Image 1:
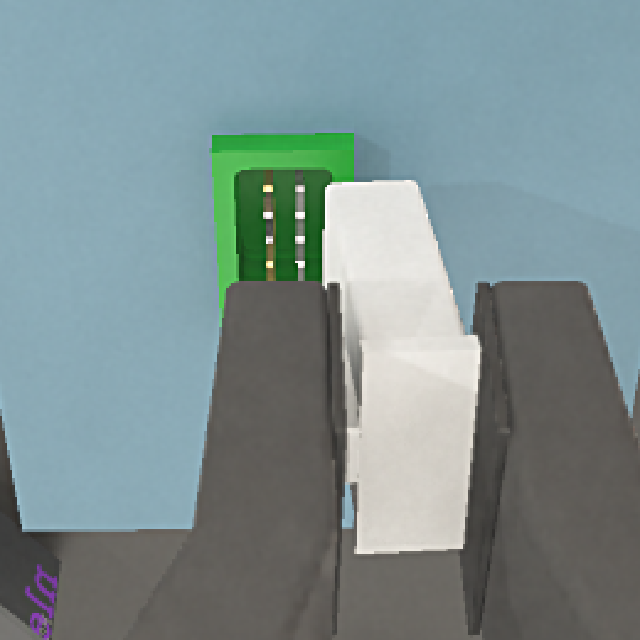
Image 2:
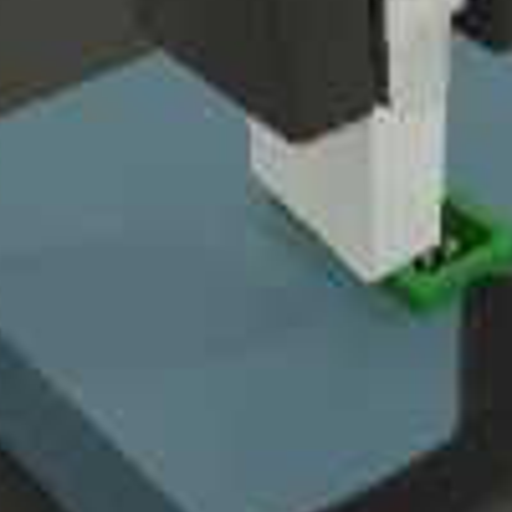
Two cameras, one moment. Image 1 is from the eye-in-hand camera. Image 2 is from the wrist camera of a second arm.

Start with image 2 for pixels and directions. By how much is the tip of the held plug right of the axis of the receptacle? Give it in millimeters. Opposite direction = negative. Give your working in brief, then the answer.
Tip at (344, 205), receptacle at (398, 209)
Gap along the axis ≈ 5.4 mm
Pushed straight in, it lands at (346, 252)
Its miss has a component of 53.1 px left
Scale that way ≈ 10.7 px/mm
Offset = 53.1 / 10.7 = 5.0 mm
Final answer: -5.0
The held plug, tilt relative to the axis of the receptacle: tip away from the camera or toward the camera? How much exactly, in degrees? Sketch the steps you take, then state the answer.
Tip at (344, 205)
10 mm back along its center line: (343, 126)
If it were straight, that would be at (341, 113)
The difference has a component of 11.1 px toward the camera
At about 6.45 px/mm, that's 11.1 / 6.45 = 1.7 mm
Its back end leans asin(1.7 / 10) = 10° that way, so its tip points away from the camera
Final answer: Away, 10 deg
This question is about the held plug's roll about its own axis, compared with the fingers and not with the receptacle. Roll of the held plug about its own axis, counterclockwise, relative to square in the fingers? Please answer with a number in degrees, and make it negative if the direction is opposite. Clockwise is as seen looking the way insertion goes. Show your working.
Across its tip, its midline runs from (306, 226) to (381, 185)
Square in the fingers, that would run from (306, 226) to (381, 185)
So it's rolled about 0°
Final answer: 0
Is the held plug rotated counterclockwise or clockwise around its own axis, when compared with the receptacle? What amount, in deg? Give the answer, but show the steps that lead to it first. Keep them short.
Across its tip, its midline runs from (306, 226) to (381, 185)
Matched to the receptacle, that would run from (307, 227) to (380, 184)
So it's rolled about 2° clockwise
Final answer: Clockwise, 2 deg
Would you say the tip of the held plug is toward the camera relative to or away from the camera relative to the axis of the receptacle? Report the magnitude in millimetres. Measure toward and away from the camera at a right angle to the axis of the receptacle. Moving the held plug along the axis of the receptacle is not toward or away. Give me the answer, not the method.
Toward, 6.4 mm
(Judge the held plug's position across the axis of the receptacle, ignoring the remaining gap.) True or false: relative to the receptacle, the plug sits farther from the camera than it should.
False
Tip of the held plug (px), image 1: (368, 267)
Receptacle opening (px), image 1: (284, 249)
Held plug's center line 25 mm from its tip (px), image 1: (406, 419)
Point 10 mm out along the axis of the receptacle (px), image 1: (284, 316)
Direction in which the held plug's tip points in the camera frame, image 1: [-0.07, -0.59, 0.81]
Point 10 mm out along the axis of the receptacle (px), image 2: (396, 122)
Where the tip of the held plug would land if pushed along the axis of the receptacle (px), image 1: (366, 232)
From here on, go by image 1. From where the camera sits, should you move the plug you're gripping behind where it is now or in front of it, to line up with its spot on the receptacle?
Behind
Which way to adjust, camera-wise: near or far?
Far.
